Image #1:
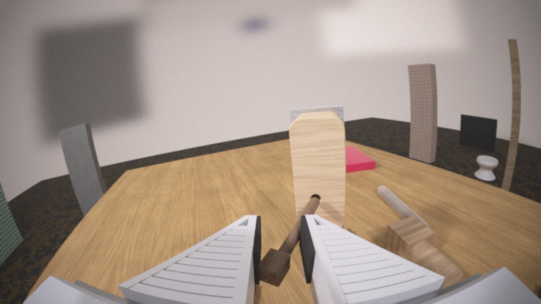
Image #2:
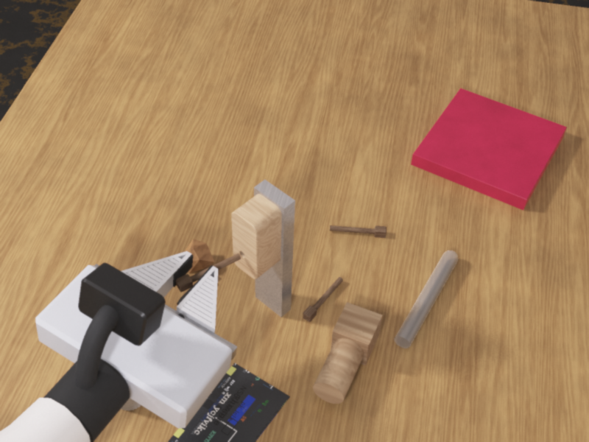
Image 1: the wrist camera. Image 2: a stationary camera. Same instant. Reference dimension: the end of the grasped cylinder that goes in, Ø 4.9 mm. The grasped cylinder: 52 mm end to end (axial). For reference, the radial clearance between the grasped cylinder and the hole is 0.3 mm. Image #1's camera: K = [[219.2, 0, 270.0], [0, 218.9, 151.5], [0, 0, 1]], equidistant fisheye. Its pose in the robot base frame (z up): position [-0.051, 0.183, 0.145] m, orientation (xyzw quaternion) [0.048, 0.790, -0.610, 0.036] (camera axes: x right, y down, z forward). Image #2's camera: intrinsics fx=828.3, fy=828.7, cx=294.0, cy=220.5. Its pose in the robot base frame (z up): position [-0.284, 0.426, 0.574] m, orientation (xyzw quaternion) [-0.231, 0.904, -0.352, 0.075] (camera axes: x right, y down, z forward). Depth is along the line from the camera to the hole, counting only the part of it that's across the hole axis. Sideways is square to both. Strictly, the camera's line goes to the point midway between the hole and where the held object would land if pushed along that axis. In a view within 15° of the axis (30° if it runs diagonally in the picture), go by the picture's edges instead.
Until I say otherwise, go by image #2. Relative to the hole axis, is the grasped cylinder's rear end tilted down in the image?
No
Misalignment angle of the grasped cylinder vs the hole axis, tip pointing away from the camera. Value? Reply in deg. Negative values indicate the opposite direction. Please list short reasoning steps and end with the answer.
If it were straight, the grasped cylinder would be seen about 64° from end-on
It's seen about 73° from end-on
Its rear end leans 73 - 64 = 9° away from the camera, so its tip points toward the camera
Answer: -9
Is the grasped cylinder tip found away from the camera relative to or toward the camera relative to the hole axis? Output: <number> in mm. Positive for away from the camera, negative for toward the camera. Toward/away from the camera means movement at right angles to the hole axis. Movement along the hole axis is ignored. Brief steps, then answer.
Image #2: tip at (239, 256), hole at (242, 254)
Image #1: tip at (315, 201), hole at (315, 199)
Let g be the gap along the axis, d the offset away from image #2's camera, and s the offset downward in image #2
s ≈ -0.1 mm
In image #2 it looks 2.7 mm out along the axis: 0.9 g + 0.44 d = 2.7
In image #1 it looks 1.3 mm out along the axis: 0.47 g + 0.8 d + 0.37 s = 1.3
Solving: g = 3.1 mm, d = -0.1 mm
Answer: -0.1
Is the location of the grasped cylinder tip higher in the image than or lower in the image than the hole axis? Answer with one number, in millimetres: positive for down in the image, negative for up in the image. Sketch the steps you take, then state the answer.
Tip at (239, 256), hole at (242, 254)
Gap along the axis ≈ 3.1 mm
Pushed straight in, it lands at (242, 254)
Its miss has a component of 0.1 px up in the image
Scale that way ≈ 1.32 px/mm
Offset = 0.1 / 1.32 = 0.1 mm
Answer: -0.1
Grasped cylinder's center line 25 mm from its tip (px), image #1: (297, 231)
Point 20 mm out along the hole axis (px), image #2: (223, 268)
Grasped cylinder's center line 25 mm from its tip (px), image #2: (210, 270)
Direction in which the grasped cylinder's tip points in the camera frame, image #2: [0.84, -0.41, 0.36]
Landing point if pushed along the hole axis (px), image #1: (315, 198)
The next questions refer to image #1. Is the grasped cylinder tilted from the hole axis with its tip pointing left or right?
Right
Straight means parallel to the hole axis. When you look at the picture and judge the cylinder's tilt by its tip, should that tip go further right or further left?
The tip should go further left.
